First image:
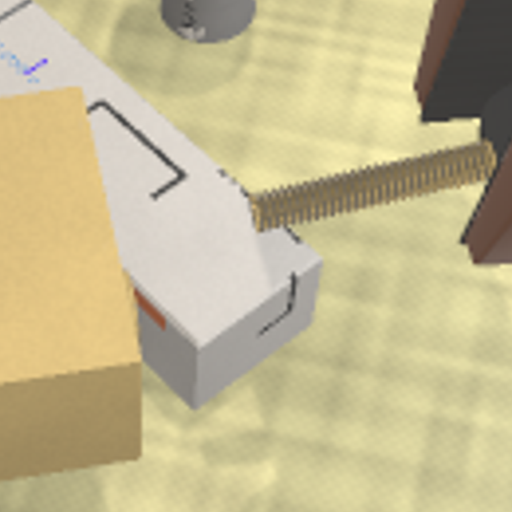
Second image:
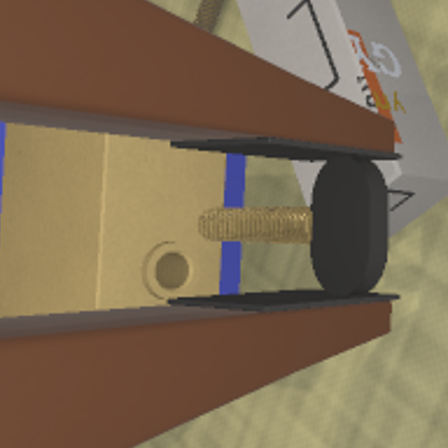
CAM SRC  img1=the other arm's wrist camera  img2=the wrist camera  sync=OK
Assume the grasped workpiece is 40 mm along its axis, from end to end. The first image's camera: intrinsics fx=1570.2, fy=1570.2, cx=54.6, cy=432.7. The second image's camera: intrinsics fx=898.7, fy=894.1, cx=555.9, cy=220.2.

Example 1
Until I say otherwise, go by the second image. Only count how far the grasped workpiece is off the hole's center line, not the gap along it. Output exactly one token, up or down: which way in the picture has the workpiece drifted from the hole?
up

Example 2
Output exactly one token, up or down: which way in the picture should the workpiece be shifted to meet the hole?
down

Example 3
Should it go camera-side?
No.

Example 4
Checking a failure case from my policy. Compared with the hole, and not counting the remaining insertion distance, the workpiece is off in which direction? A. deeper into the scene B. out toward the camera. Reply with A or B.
B

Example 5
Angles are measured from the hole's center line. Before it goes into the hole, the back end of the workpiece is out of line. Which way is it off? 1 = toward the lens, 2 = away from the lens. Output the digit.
1

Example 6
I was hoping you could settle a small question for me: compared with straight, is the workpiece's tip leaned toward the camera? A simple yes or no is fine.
No
